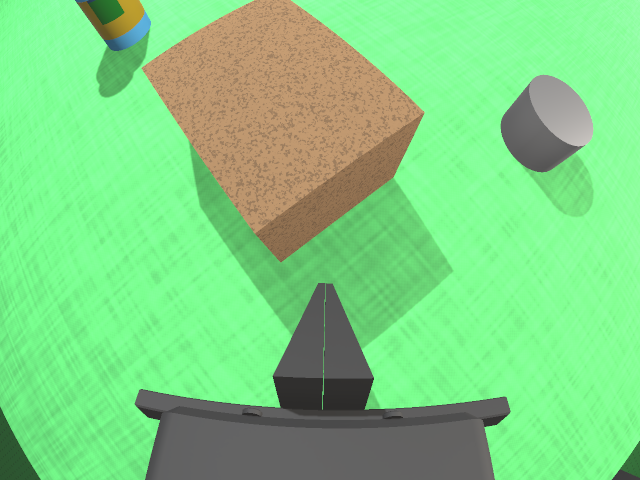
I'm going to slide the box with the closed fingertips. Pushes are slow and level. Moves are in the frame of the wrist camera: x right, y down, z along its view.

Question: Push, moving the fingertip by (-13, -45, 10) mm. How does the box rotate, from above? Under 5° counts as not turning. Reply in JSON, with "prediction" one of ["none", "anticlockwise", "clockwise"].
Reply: {"prediction": "none"}
